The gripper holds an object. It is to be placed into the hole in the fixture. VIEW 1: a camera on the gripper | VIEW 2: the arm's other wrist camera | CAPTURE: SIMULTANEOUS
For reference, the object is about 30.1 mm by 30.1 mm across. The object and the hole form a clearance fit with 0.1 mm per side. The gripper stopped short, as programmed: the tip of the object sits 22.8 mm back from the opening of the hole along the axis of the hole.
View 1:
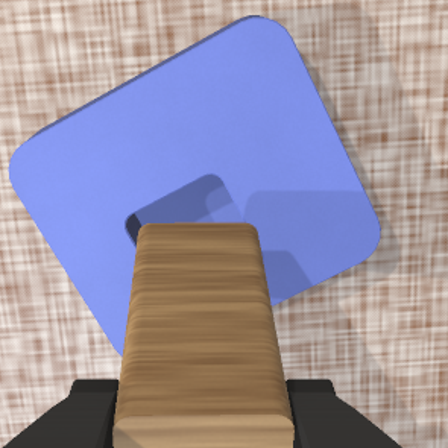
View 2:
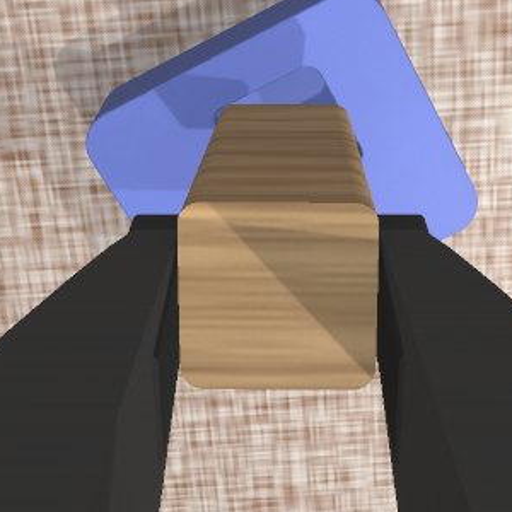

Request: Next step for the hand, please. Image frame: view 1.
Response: Swing the object's tail end 9° toward the viewer, pivoting on its leading end. Turn it 28° anticlockwise, as seen from its tail end. Move the object 1.3 mm to the left and 2.0 mm toward the viewer. Then guide it straight in.
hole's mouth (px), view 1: x=194, y=241
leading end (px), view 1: x=198, y=275
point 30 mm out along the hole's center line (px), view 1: x=193, y=277
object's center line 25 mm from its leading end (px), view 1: x=199, y=328
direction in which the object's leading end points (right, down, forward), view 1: [-0.03, -0.48, 0.88]
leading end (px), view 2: x=284, y=166
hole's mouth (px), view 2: x=288, y=137
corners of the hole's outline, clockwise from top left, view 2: x=208, y=115, x=313, y=62, x=366, y=159, x=265, y=208
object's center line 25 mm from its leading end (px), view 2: x=282, y=199
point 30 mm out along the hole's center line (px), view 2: x=289, y=188
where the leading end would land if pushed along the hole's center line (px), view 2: x=283, y=130
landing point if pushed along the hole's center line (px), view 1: x=198, y=248
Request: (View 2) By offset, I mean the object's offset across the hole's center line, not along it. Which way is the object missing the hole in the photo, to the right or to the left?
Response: It's missing it to the left.
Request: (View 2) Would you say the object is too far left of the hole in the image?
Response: Yes
